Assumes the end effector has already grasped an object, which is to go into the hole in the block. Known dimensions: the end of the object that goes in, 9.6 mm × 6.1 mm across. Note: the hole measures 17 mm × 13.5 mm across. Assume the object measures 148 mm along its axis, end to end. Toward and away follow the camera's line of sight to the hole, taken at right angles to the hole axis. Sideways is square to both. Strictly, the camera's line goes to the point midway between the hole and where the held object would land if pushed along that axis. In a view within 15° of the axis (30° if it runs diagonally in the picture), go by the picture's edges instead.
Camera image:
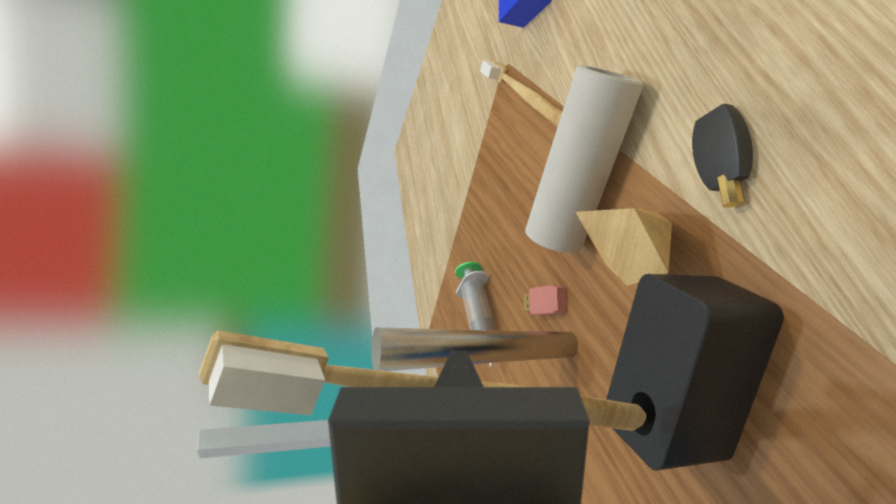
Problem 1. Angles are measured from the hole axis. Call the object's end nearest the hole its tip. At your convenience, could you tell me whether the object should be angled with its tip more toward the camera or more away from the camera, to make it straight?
Toward

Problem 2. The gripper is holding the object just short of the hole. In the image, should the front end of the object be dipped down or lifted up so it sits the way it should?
up

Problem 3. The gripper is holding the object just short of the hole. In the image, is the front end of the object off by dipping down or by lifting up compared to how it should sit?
down

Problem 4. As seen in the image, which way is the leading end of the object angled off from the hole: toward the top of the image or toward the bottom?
bottom

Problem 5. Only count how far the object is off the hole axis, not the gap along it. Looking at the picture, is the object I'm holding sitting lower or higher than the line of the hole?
lower

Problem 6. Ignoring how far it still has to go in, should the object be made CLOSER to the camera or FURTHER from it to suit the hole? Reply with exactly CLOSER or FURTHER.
FURTHER
